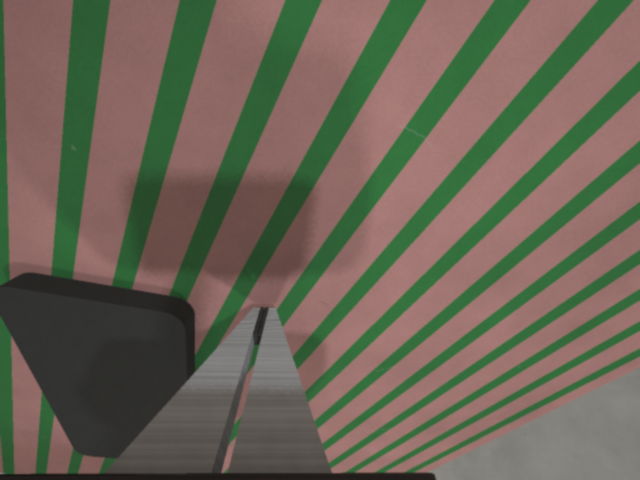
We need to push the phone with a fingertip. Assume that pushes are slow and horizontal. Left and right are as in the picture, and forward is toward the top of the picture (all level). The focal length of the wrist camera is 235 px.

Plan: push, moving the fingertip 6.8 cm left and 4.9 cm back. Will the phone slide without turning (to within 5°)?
No.
